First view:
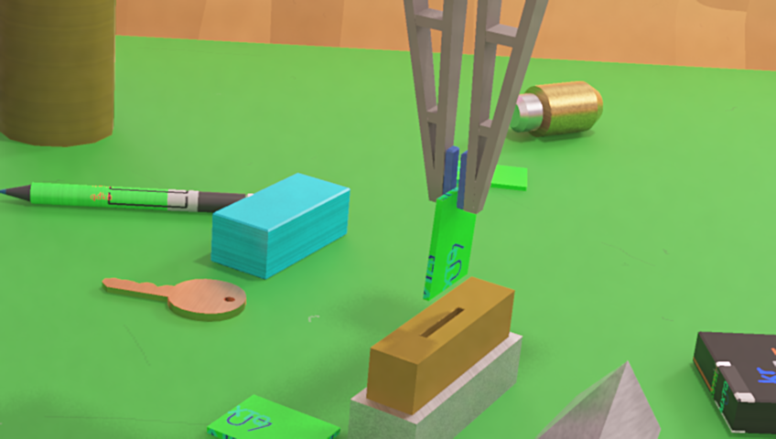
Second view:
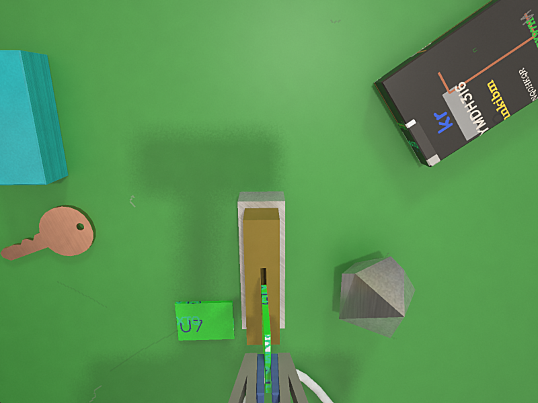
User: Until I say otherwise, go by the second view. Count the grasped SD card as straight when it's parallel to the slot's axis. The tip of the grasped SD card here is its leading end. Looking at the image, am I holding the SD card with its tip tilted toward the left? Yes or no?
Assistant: Yes
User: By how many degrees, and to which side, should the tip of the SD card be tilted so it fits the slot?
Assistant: 2° to the right
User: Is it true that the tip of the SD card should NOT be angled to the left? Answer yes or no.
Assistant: yes
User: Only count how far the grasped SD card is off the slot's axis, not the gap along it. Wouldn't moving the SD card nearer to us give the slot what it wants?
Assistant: Yes
